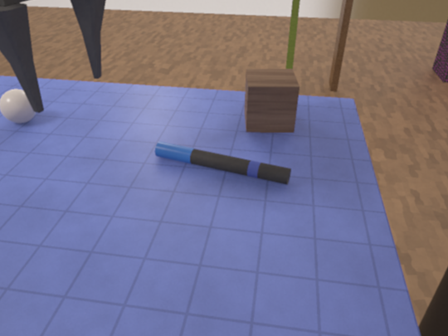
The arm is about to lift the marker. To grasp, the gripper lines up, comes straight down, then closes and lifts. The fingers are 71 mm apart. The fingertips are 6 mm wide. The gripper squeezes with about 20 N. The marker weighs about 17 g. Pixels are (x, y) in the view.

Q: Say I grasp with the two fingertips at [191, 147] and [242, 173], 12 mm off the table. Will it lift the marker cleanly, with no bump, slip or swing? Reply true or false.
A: false
